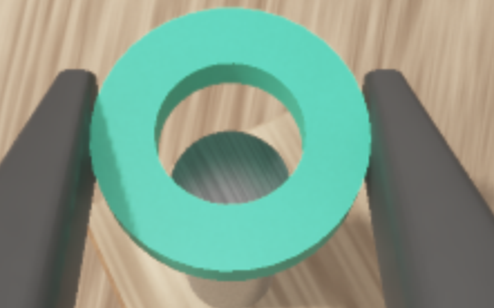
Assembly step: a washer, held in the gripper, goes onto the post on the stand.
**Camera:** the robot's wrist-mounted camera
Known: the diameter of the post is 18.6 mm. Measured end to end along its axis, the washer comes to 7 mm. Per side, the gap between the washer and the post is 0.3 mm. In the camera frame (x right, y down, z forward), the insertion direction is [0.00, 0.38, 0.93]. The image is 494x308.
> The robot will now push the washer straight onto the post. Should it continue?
Yes. It's lined up and straight, so slide it straight on.
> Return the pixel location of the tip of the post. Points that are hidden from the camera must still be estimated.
(230, 187)
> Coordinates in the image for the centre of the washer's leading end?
(230, 149)
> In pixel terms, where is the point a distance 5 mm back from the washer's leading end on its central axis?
(230, 136)
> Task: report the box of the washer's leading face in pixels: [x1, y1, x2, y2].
[97, 30, 362, 281]
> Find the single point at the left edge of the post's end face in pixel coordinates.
(169, 187)
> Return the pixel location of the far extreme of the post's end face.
(230, 130)
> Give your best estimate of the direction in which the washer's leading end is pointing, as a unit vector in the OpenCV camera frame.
[0.01, 0.37, 0.93]
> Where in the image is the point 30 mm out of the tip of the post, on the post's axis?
(230, 113)
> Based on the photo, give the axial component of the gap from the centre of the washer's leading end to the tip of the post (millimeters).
17 mm
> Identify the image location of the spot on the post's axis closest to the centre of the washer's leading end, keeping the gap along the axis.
(230, 150)
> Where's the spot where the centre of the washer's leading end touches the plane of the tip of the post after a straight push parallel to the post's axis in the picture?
(230, 187)
